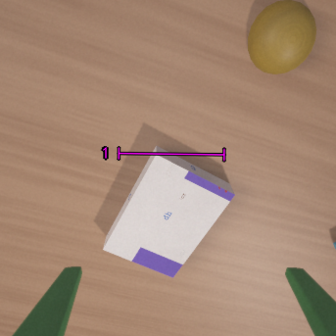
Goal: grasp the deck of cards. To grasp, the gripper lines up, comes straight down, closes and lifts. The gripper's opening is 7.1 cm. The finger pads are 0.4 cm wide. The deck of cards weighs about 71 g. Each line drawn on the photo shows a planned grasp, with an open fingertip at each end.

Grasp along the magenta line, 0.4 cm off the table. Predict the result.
A finger catches its edge, and pushes it aside.
